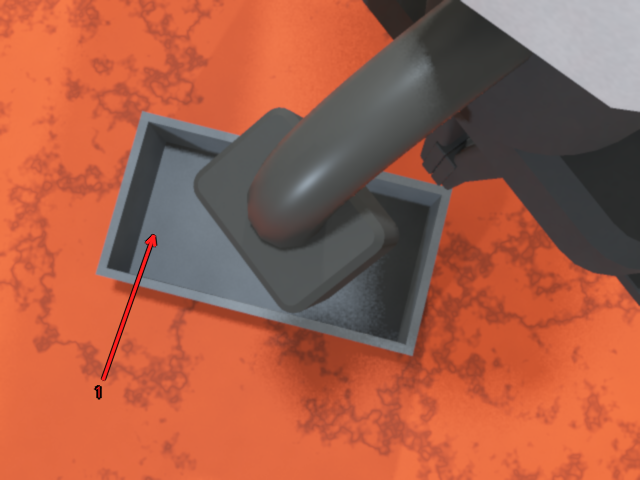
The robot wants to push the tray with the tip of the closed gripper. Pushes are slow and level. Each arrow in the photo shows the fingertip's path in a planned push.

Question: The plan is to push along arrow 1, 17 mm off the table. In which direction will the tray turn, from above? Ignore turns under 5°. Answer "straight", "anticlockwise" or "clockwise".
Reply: clockwise
